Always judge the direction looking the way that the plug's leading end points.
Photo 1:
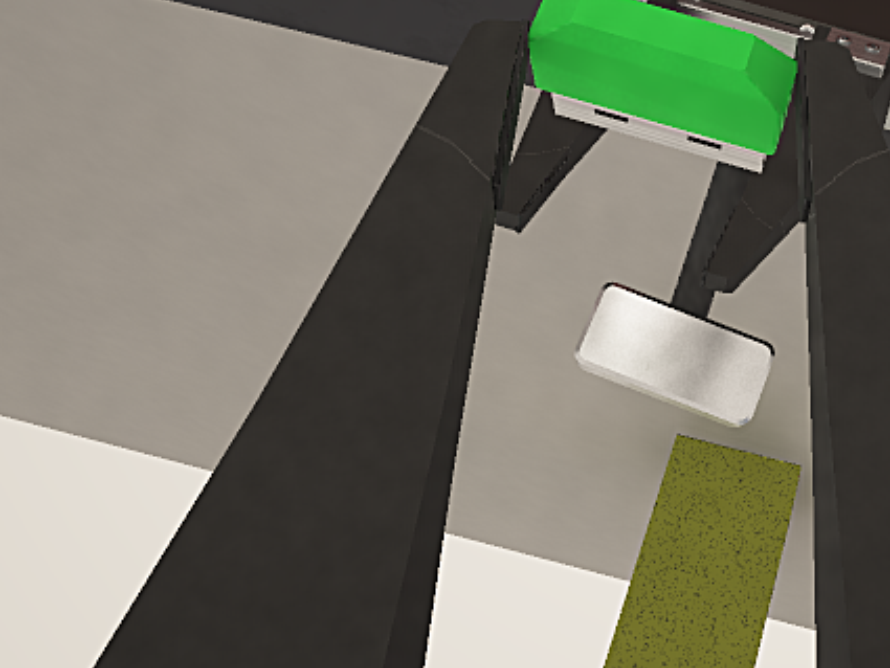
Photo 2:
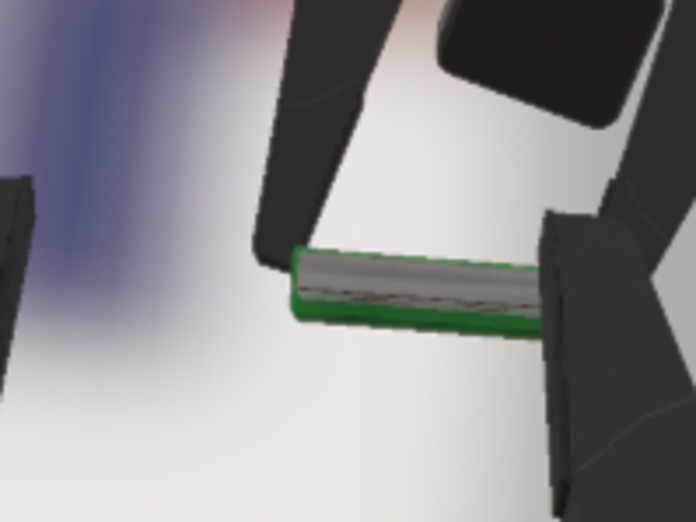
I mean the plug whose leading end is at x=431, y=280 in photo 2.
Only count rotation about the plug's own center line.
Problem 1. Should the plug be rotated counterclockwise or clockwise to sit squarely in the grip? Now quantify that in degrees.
15 degrees counterclockwise

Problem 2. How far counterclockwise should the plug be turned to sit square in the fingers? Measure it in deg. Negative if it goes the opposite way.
15

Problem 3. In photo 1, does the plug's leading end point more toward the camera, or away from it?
Away
